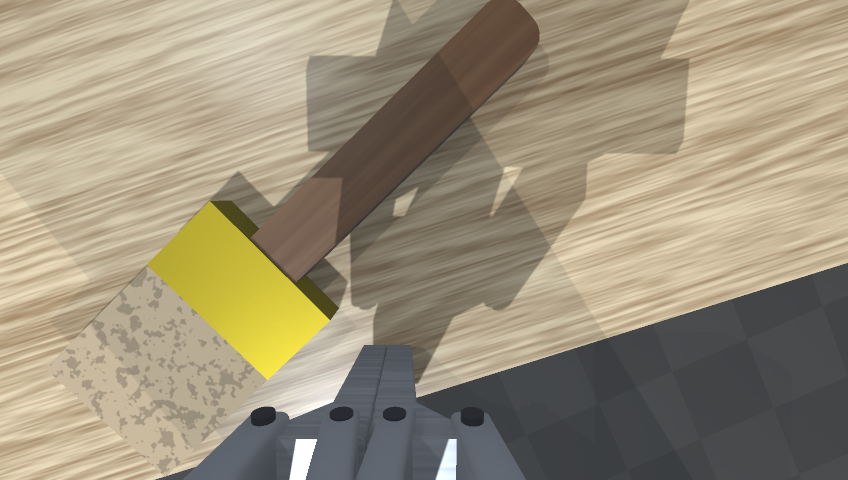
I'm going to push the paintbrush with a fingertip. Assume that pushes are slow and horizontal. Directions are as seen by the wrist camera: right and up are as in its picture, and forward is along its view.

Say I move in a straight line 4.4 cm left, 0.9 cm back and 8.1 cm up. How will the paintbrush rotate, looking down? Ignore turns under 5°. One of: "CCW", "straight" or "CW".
CCW

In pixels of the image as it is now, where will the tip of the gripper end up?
(227, 104)

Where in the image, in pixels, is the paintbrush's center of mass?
(272, 265)
